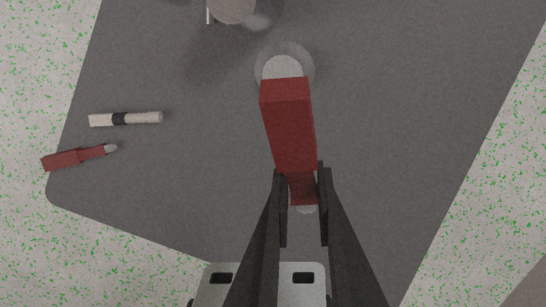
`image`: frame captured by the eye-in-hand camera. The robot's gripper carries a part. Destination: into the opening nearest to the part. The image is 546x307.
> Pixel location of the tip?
(307,211)
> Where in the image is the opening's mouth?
(303,277)
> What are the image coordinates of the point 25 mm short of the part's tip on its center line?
(301,180)
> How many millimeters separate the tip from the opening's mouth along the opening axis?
34 mm
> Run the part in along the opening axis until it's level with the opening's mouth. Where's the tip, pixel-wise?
(308,272)
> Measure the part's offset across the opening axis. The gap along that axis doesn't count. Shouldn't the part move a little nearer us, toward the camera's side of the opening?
Yes
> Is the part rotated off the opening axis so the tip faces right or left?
Right
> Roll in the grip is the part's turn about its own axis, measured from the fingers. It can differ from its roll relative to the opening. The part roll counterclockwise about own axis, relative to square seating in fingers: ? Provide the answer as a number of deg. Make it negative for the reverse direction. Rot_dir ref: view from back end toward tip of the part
-1
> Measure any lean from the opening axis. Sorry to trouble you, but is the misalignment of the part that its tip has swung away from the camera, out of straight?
Yes
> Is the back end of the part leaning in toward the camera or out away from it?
toward
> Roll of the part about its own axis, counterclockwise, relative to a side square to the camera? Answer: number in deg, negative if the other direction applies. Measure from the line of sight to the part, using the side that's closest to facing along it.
-10
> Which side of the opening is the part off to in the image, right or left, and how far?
Right, 2 mm
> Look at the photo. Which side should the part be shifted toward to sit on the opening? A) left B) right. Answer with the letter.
A
